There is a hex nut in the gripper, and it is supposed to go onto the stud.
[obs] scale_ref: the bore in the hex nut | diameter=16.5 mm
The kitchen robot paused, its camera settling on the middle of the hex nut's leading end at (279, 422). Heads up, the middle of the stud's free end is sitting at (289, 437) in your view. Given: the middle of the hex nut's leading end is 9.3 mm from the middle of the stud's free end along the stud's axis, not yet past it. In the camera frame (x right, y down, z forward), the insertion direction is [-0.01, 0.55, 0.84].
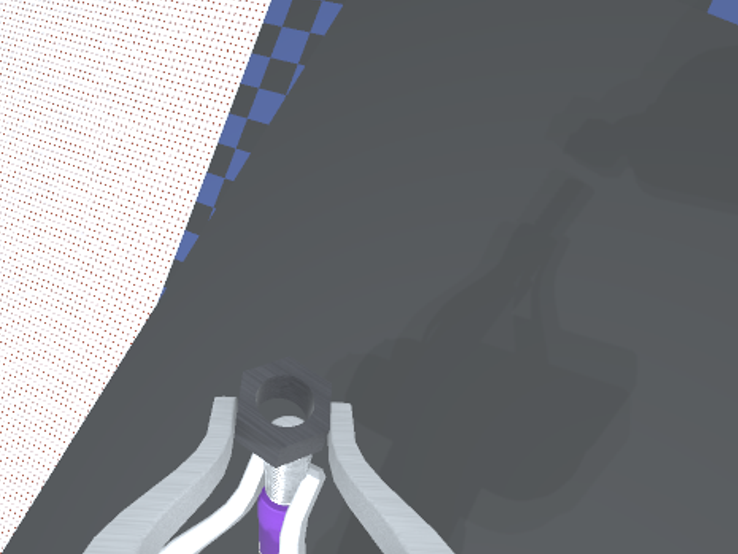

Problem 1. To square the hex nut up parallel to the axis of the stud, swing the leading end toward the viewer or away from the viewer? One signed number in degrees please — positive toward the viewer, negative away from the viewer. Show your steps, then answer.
If it were straight, the hex nut would be seen about 26° from end-on
It's seen about 28° from end-on
Its tail end leans 28 - 26 = 2° away from the viewer, so its leading end points toward the viewer
=> -2

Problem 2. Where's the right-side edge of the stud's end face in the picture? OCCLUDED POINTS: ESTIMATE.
(312, 438)

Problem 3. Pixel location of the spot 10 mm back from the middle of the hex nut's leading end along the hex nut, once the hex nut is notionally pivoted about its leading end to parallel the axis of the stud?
(280, 406)

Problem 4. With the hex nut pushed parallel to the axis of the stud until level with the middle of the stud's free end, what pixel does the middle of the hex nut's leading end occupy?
(279, 435)

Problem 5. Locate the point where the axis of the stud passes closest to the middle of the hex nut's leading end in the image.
(290, 424)
